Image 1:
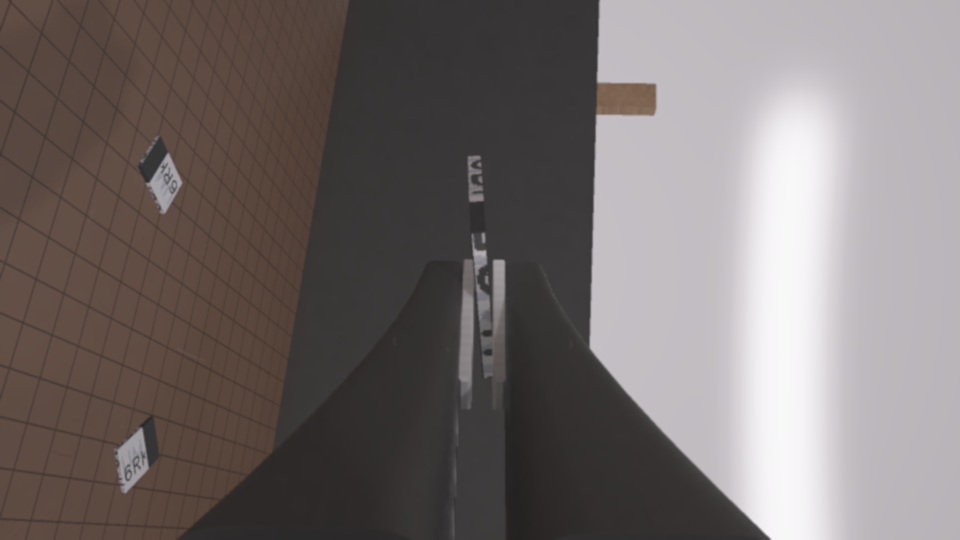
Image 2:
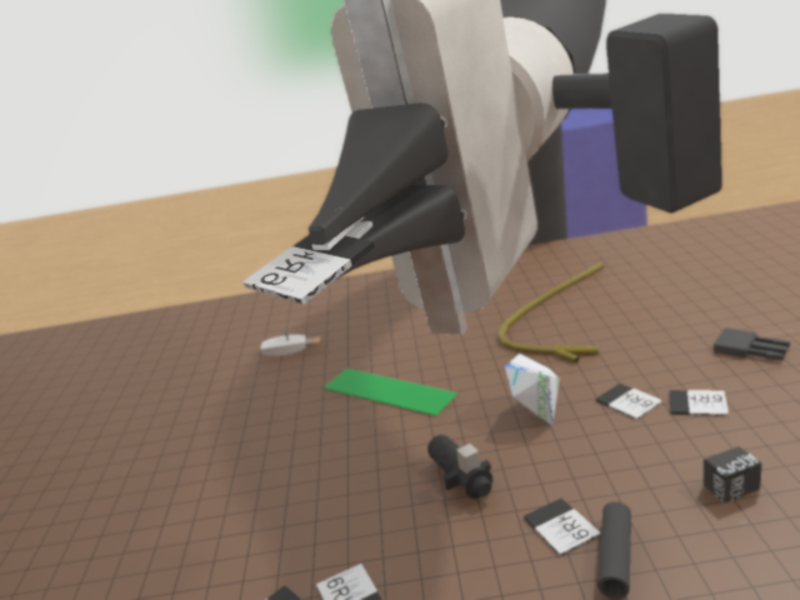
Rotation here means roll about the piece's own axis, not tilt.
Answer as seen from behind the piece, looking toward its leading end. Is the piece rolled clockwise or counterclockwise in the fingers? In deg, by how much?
counterclockwise, 5°
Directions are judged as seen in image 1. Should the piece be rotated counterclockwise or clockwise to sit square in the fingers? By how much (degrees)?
clockwise, 5°
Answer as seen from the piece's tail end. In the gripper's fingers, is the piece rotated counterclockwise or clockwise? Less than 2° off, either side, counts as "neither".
counterclockwise
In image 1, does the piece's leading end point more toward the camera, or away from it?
away
